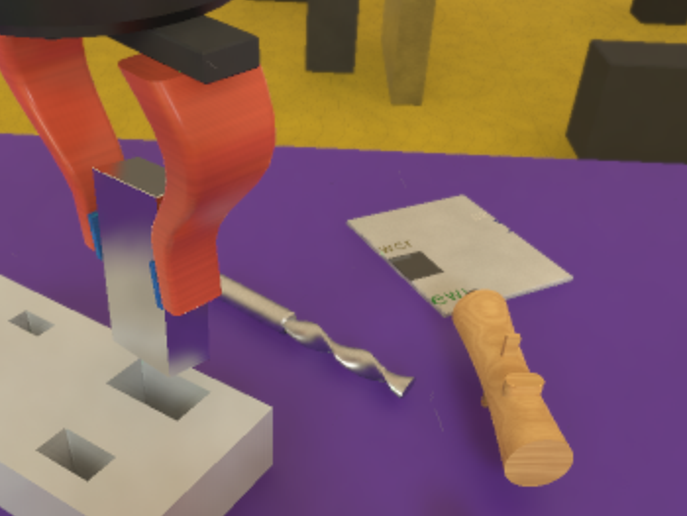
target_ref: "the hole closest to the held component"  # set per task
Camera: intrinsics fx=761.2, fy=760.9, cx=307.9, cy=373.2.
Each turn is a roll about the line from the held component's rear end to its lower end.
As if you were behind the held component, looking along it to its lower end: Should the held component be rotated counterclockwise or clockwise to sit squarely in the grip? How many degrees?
clockwise, 5°

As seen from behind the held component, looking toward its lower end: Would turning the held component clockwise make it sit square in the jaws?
yes

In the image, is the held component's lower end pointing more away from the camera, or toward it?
away
